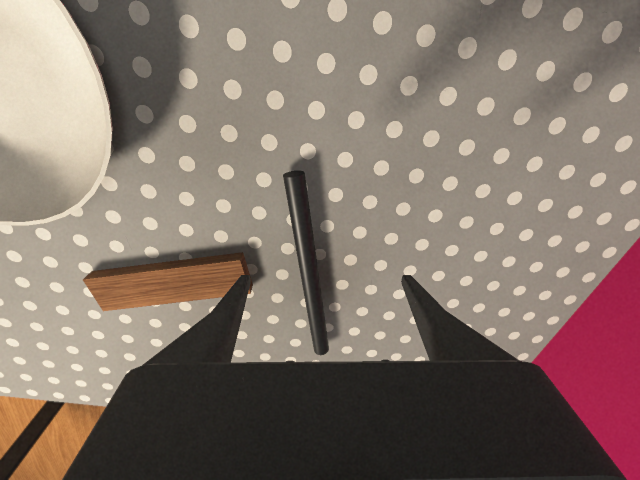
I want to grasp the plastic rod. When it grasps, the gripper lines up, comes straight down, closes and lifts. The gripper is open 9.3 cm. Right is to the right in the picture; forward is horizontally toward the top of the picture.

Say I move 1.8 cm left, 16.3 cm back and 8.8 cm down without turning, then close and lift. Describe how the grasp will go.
It's held firmly, and lifts cleanly.

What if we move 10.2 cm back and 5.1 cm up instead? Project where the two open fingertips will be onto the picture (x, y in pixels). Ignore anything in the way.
(254, 458) and (401, 455)

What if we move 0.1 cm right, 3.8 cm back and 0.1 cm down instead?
(257, 323) and (394, 323)

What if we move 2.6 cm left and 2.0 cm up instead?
(195, 301) and (363, 301)

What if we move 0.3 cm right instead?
(255, 278) and (406, 278)
